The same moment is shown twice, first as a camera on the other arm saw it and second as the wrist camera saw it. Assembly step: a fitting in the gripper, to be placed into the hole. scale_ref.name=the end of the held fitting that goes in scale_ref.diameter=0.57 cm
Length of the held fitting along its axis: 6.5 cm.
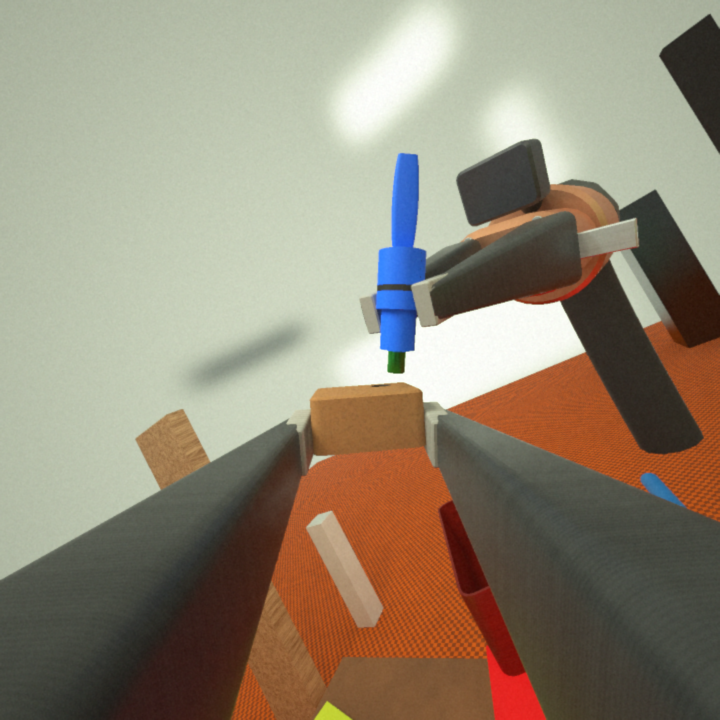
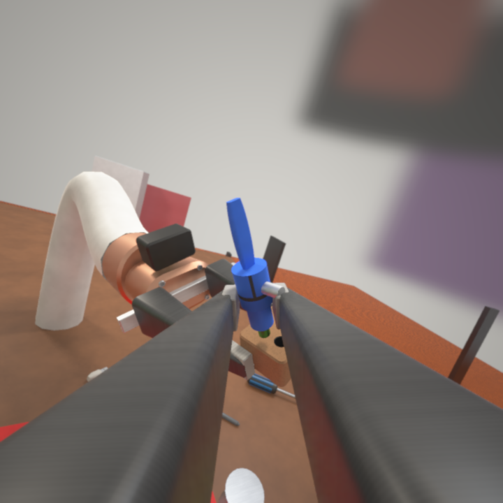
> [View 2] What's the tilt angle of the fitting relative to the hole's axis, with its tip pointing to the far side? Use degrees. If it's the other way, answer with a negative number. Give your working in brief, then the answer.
If it were straight, the fitting would be seen about 45° from end-on
It's seen about 45° from end-on
Its tail end leans 45 - 45 = 0°
Final answer: 0
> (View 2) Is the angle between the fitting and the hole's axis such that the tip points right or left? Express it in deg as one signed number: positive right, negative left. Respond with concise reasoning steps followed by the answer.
Tip at [264, 333]
50 mm back along its center line: [242, 237]
If it were straight, that would be at [262, 235]
The difference has a component of 20.2 px left
At about 2.62 px/mm, that's 20.2 / 2.62 = 7.7 mm
Its tail end leans asin(7.7 / 50) = 9° that way, so its tip points right
Final answer: 9
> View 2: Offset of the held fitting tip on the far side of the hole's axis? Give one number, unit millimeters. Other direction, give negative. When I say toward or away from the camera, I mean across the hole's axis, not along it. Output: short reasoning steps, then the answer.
View 2: tip at [264, 333], hole at [280, 341]
View 1: tip at [395, 372], hole at [380, 385]
Let g be the gap along the axis, d the offset away from view 2's camera, and s the offset to the right in view 2
s ≈ -7.7 mm
In view 2 it looks 3.0 mm out along the axis: 0.68 g + 0.73 d + 0.03 s = 3.0
In view 1 it looks 3.8 mm out along the axis: 1.0 g - 0.07 d + 0.07 s = 3.8
Solving: g = 4.4 mm, d = 0.4 mm
Final answer: 0.4
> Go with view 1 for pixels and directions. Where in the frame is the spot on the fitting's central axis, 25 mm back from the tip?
[400, 292]
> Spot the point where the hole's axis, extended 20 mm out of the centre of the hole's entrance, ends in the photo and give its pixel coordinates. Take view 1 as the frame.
[376, 326]
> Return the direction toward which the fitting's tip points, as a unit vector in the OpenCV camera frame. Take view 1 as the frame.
[-0.04, 0.99, 0.12]
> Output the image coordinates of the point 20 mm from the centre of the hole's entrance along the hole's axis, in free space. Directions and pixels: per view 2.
[281, 308]
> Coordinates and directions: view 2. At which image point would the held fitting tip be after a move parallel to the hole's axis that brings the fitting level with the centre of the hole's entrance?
[264, 340]
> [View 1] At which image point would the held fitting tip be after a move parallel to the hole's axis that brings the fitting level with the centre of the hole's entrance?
[396, 386]
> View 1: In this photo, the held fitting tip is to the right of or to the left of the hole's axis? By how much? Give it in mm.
5.3 mm right
